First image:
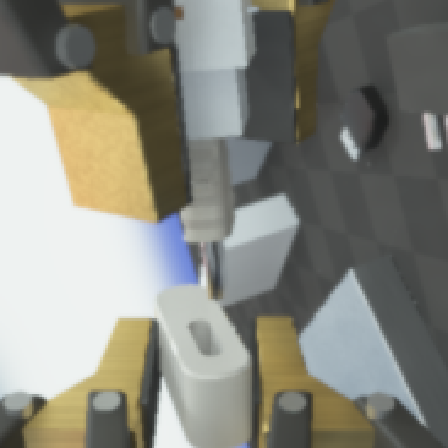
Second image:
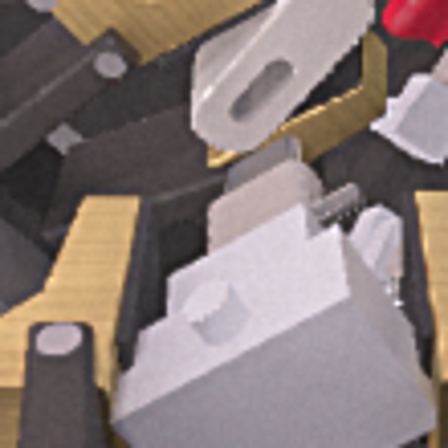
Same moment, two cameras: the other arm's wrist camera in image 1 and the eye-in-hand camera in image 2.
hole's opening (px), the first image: (205, 337)
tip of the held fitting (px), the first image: (218, 287)
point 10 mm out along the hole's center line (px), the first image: (202, 290)
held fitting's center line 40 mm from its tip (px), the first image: (191, 62)
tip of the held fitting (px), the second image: (263, 157)
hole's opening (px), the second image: (261, 92)
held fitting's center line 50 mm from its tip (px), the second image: (278, 408)
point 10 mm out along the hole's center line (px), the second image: (261, 131)
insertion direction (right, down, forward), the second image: [-0.06, -0.50, 0.86]
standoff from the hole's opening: 11.5 mm
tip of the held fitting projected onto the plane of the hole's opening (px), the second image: (262, 111)
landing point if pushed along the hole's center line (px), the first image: (220, 342)
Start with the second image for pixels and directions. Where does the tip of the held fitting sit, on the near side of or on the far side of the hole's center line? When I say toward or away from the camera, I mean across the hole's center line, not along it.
far side
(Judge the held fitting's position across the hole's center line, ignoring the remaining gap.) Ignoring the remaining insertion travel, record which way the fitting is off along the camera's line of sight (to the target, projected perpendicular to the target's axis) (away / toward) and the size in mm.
Away, 3.5 mm
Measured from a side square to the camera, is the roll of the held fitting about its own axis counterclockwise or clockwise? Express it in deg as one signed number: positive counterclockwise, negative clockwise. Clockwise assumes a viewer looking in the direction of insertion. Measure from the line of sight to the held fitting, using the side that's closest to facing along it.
29.0
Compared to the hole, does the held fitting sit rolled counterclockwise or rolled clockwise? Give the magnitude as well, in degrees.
clockwise, 21.3°
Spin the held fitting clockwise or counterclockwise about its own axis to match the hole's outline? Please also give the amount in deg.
counterclockwise, 21.3°
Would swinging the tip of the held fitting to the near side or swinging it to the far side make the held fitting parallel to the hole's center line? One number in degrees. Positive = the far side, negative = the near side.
-6.1
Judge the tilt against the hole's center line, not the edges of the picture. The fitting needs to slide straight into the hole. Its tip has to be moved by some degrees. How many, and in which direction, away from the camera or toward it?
6.1 degrees, toward the camera.
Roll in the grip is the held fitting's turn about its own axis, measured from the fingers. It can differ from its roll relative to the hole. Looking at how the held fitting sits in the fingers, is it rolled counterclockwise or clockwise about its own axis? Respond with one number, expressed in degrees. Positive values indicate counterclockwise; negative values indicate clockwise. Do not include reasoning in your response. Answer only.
30.3
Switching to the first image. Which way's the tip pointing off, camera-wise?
Toward the camera.
